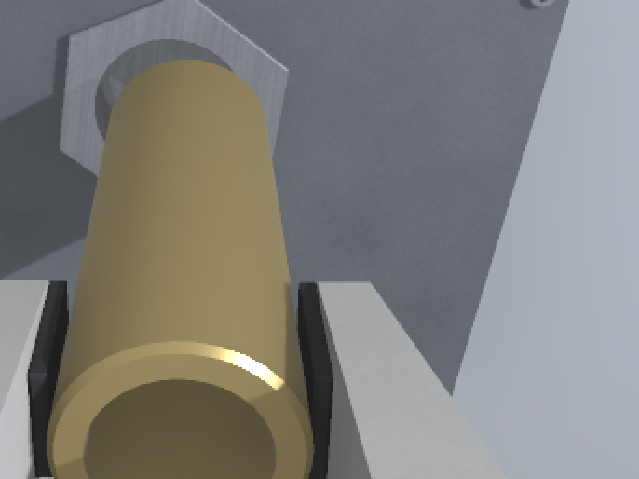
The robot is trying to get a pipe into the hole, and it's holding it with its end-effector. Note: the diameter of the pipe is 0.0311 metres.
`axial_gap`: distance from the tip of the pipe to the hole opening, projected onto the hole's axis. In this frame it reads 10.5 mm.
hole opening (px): [170, 111]
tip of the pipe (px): [187, 133]
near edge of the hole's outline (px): [186, 41]
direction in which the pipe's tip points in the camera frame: [0.02, -0.39, 0.92]
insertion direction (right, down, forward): [0.10, -0.38, 0.92]
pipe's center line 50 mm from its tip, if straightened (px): [159, 276]
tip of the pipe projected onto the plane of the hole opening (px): [192, 112]

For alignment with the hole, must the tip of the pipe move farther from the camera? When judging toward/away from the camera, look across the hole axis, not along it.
yes

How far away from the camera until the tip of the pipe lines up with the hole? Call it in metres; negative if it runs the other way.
+0.0010

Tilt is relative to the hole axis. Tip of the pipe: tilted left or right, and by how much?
Left by 4°

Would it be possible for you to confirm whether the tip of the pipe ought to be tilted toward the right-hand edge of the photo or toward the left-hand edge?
It ought to be tilted toward the right-hand edge.
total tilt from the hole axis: 4 deg
